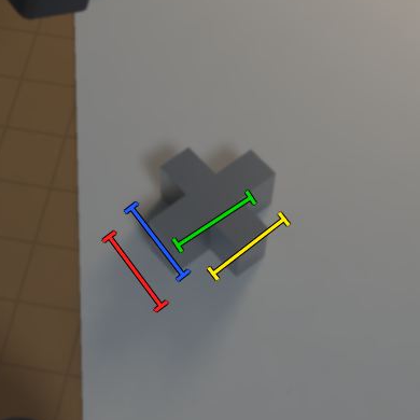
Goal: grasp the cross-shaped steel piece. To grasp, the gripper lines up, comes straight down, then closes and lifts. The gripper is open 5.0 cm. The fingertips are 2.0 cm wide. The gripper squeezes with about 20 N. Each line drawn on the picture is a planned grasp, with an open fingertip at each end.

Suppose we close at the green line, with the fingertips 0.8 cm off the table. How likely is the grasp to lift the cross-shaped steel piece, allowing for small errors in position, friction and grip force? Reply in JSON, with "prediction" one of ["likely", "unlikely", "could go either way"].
{"prediction": "unlikely"}
